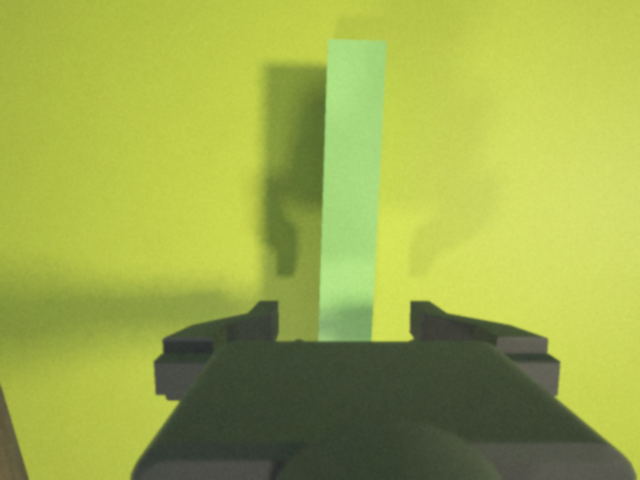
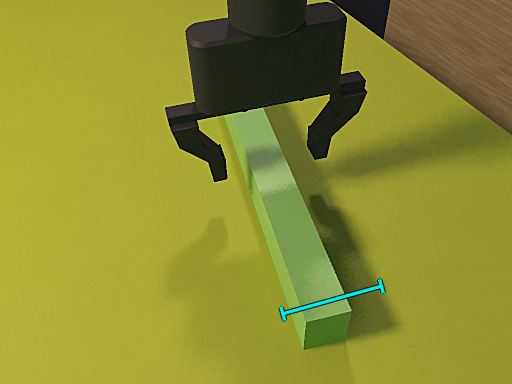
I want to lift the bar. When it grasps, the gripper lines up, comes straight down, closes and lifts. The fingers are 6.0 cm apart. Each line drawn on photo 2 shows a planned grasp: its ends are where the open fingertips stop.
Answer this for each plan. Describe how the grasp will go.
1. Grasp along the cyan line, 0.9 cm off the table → It's held firmly, and lifts cleanly.
